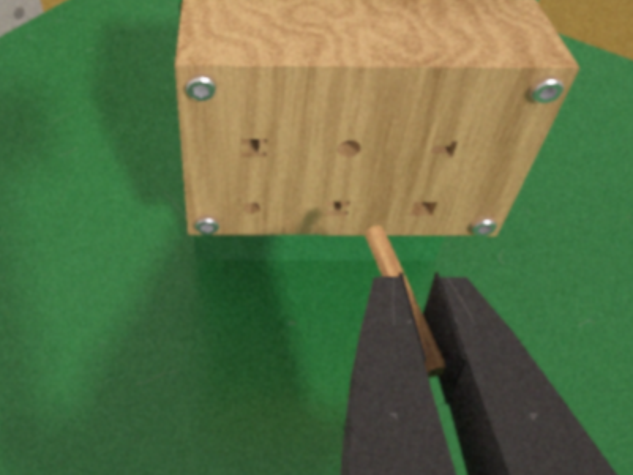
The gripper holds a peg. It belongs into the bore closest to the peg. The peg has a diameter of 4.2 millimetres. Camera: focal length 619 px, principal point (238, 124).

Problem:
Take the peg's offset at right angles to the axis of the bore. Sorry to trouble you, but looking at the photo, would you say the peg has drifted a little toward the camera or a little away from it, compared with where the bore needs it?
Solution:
away

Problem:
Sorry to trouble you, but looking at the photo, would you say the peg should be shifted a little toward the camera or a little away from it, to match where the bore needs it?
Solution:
toward

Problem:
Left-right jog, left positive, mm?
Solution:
2.2 mm

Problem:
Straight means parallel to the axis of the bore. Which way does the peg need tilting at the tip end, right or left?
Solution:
Right

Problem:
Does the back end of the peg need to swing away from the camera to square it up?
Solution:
No

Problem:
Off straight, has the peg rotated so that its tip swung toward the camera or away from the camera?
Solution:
Toward the camera

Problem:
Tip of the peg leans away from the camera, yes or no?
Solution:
No
